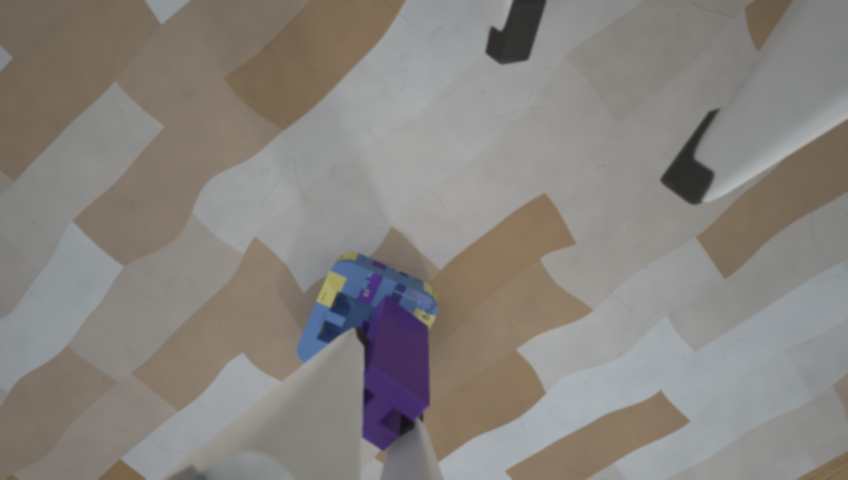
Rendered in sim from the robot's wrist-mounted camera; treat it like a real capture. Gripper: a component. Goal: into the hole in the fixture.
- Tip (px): [390, 328]
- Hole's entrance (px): [353, 326]
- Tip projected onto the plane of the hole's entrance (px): [391, 325]
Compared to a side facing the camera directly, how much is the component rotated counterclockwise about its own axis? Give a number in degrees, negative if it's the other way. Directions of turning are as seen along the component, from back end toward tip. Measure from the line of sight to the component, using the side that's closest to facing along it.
-29.9
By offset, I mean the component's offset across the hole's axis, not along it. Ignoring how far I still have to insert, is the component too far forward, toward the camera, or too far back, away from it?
It's too far forward.
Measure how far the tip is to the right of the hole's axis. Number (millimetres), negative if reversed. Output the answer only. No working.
17
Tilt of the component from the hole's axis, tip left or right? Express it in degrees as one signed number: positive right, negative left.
0.0
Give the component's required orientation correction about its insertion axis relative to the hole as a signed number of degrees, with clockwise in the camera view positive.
-14.5°
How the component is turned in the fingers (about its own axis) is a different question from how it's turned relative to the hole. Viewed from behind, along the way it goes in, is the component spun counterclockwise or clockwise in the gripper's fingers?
counterclockwise
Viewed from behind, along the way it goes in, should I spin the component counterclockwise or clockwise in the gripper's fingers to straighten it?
clockwise
